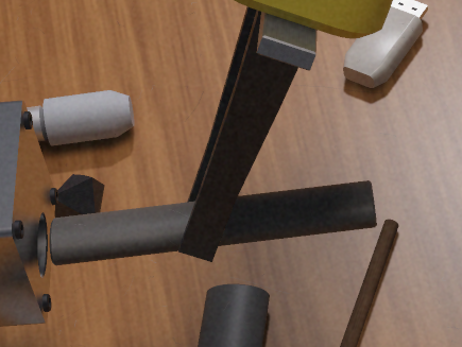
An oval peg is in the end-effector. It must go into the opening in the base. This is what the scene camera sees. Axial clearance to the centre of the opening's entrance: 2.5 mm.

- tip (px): [53, 241]
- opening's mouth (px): [42, 244]
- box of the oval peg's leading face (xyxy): [49, 220, 57, 263]
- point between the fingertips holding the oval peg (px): [199, 232]
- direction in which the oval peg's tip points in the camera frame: [-0.99, 0.12, -0.02]
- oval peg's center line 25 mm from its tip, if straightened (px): [128, 236]
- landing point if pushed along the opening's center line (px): [45, 242]
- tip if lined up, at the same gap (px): [50, 244]
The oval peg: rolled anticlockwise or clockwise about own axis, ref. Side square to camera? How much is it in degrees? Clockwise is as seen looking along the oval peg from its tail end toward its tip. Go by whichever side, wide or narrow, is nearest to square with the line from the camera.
anticlockwise, 28.0°
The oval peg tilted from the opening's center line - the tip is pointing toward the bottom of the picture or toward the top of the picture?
down
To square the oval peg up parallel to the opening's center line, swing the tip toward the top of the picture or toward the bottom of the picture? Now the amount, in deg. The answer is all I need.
up, 2.4°
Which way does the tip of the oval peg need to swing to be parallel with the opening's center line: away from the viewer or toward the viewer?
away
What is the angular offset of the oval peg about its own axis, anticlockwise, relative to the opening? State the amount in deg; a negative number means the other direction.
-24.7
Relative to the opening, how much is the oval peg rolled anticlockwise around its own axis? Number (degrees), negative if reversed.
-24.7
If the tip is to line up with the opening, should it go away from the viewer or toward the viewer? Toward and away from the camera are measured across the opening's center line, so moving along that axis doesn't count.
toward
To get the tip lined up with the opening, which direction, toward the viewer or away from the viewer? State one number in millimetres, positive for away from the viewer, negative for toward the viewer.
-5.3
